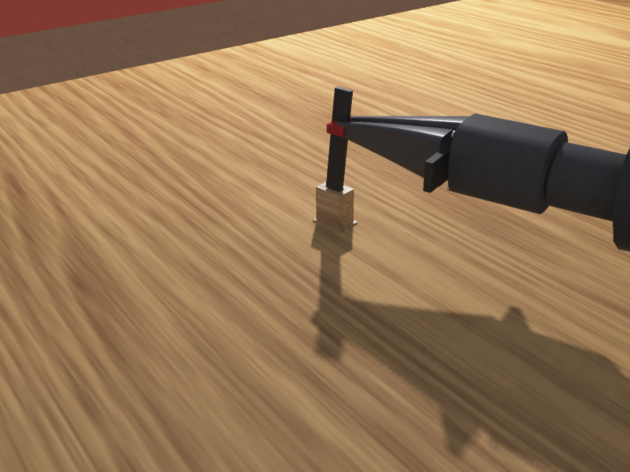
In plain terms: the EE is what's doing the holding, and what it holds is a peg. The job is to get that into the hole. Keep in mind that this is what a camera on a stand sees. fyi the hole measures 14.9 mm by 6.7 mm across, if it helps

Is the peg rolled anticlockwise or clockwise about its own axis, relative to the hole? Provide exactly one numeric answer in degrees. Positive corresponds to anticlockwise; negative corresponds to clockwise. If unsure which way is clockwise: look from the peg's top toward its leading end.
9
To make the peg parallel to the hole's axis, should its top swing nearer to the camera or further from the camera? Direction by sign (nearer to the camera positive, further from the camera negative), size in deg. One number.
2
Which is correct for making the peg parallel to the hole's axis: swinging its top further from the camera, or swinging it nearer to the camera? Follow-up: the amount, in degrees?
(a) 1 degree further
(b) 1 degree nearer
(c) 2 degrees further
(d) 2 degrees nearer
d
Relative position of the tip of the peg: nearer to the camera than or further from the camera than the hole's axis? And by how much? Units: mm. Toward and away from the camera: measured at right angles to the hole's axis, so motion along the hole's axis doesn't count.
nearer, 2.2 mm
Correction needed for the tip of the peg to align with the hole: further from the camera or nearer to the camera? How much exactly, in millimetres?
further, 2.2 mm
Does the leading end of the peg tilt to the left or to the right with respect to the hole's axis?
left
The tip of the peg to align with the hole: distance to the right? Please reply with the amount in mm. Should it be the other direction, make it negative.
0.2
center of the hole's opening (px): (334, 187)
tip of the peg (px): (334, 188)
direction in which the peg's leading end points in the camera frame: [-0.08, 0.89, 0.45]
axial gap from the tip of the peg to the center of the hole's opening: 0.7 mm
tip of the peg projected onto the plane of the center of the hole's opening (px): (334, 189)
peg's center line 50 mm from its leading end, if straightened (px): (334, 126)
